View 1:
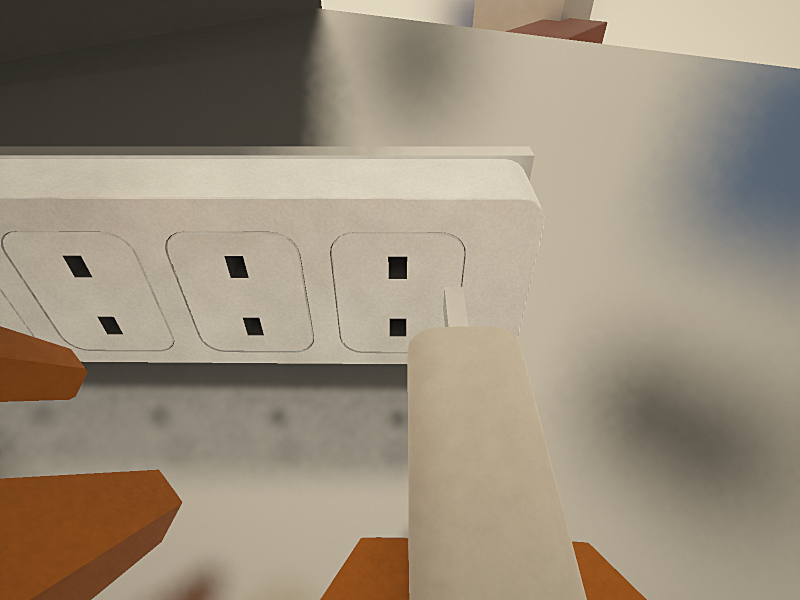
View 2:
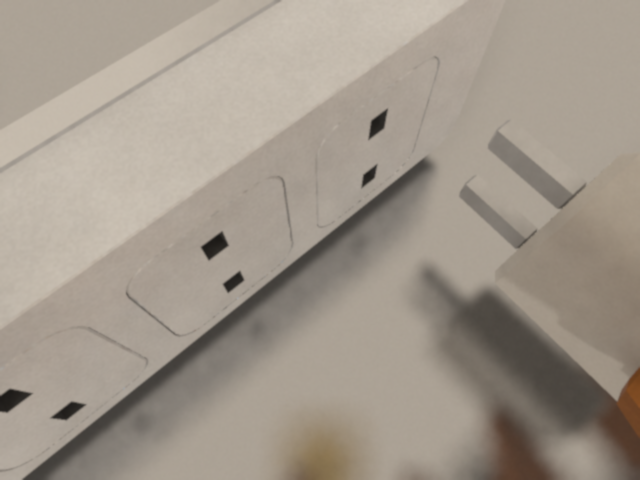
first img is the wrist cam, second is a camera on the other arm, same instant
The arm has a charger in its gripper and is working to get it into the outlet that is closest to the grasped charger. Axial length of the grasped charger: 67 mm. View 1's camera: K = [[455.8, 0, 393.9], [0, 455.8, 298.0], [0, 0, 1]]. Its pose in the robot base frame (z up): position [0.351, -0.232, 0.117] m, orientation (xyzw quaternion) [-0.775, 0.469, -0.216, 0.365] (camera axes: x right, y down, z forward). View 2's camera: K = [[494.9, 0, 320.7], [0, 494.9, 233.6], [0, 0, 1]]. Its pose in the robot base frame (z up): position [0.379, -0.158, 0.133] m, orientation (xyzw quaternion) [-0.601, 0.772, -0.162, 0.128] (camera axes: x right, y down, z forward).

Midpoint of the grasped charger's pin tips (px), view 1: (449, 330)
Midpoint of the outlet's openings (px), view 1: (397, 299)
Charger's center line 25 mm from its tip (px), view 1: (459, 420)
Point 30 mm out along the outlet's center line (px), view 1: (396, 381)
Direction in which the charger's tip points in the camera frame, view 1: [0.02, -0.66, 0.75]
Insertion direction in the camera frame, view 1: [0.02, -0.64, 0.77]
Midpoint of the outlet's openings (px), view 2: (373, 152)
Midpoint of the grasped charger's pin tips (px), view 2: (480, 161)
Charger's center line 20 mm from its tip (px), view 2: (552, 224)
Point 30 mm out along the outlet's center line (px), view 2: (467, 240)
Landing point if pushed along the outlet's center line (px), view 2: (415, 105)
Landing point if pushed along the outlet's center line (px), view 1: (444, 280)
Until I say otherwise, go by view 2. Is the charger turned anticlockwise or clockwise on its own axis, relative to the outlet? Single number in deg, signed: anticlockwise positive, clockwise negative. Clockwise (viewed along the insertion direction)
+1
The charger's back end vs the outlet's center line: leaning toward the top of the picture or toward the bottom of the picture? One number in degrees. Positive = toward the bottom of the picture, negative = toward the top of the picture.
+1
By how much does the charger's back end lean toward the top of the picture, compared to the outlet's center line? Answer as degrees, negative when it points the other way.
-1
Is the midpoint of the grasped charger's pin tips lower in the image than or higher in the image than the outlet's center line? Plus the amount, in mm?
14 mm higher
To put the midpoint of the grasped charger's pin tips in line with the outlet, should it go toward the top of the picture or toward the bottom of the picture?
Down
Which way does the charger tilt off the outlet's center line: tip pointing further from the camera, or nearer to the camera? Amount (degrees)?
1 degree nearer
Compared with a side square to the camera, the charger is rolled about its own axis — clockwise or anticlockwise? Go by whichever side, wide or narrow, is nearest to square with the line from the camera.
Clockwise
